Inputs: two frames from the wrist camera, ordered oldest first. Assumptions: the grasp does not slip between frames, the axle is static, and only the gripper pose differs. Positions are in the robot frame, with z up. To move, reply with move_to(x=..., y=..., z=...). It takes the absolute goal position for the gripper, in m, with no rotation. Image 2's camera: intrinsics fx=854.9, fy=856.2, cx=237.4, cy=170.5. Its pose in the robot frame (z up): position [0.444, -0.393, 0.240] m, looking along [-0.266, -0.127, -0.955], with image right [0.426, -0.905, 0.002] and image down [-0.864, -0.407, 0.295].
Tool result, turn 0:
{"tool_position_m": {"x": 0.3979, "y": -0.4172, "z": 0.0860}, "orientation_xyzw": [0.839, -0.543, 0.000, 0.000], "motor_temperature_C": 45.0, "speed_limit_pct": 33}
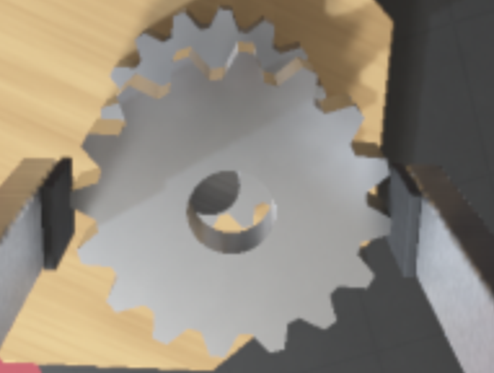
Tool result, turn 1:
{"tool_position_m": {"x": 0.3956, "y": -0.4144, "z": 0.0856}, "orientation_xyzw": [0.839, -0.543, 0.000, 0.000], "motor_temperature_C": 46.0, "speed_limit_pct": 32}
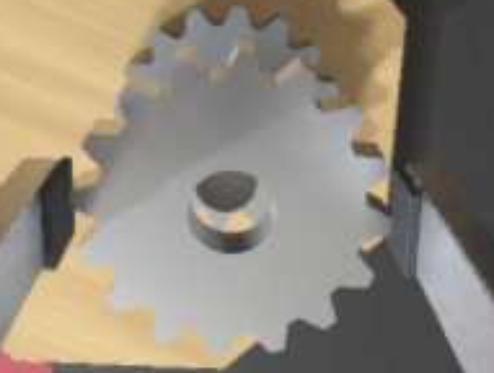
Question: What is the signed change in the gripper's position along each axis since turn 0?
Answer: {"x": -0.0023, "y": 0.0028, "z": -0.0004}
